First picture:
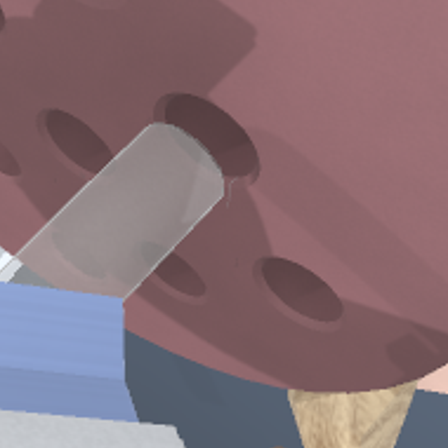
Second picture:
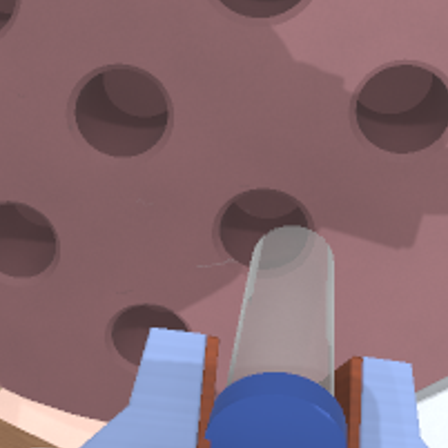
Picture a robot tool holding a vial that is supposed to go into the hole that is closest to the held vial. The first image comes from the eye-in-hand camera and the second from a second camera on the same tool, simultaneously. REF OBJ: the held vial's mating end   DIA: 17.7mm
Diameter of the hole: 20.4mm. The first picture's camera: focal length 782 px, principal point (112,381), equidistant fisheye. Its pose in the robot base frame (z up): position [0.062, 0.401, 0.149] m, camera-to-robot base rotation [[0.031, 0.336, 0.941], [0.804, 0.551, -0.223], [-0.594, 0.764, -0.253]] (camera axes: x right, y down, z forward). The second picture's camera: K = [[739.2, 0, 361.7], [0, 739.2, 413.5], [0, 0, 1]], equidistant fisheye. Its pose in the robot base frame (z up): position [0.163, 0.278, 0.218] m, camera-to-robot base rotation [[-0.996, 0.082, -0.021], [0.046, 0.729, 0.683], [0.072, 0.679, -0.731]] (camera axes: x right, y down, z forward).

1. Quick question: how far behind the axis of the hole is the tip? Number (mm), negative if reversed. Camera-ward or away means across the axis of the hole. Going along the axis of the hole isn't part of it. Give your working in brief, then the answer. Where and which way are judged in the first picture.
The first picture: tip at (186,159), hole at (205,142)
The second picture: tip at (292,261), hole at (263,235)
Let g be the gap along the axis, d the offset away from the first picture's camera, and s the offset to the right in the first picture
s ≈ -0.5 mm
In the first picture it looks 4.5 mm out along the axis: 0.84 g + 0.54 d = 4.5
In the second picture it looks 6.8 mm across the axis (right is positive): -0.99 d - 0.16 s = 6.8
Solving: g = 9.7 mm, d = -6.8 mm
So: -6.8
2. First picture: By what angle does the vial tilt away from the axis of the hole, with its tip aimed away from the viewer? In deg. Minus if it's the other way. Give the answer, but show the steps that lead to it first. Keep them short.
Tip at (186,159)
30 mm back along its center line: (68,279)
If it were straight, that would be at (80,284)
The difference has a component of 3.6 px away from the viewer
At about 2.01 px/mm, that's 3.6 / 2.01 = 1.8 mm
Its tail end leans asin(1.8 / 30) = 3° that way, so its tip points toward the viewer
So: -3
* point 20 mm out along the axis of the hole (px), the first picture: (142,215)
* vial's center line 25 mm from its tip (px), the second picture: (286,320)
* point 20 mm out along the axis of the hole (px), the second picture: (259,282)
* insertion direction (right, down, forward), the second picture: [-0.07, -0.68, 0.73]
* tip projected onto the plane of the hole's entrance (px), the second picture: (293,239)
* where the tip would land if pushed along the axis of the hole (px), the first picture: (216,125)
